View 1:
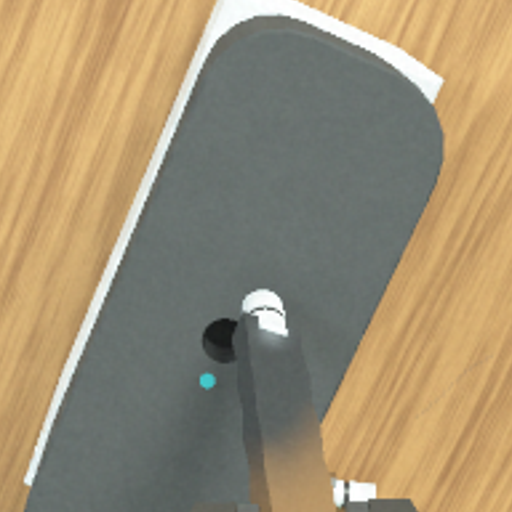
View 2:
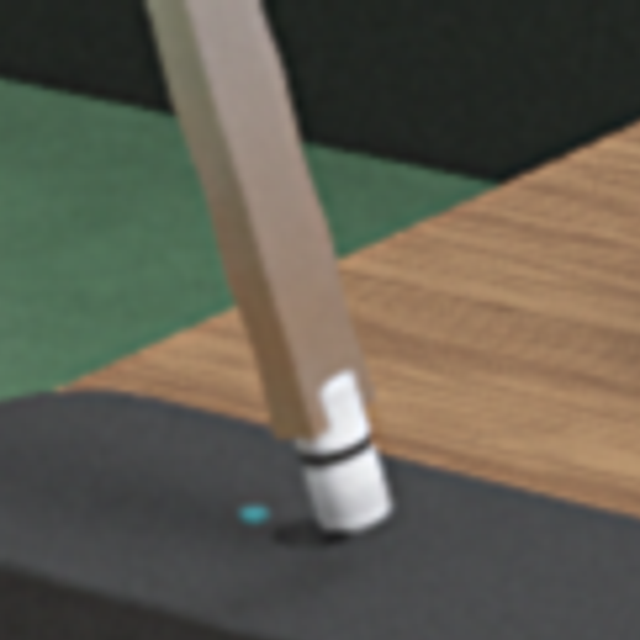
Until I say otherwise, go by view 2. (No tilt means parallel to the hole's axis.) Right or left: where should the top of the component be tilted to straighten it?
right
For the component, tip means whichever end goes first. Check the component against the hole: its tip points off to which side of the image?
Right
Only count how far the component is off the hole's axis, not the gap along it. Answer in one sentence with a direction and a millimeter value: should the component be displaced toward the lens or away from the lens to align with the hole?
It should be displaced 6.1 mm away from the lens.
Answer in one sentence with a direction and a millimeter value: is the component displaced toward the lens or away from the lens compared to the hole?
It is displaced 6.1 mm toward the lens.
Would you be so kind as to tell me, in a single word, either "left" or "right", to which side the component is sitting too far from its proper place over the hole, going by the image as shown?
right
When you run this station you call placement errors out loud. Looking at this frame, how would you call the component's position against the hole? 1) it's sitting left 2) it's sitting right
2
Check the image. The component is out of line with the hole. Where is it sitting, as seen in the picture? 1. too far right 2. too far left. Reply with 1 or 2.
1
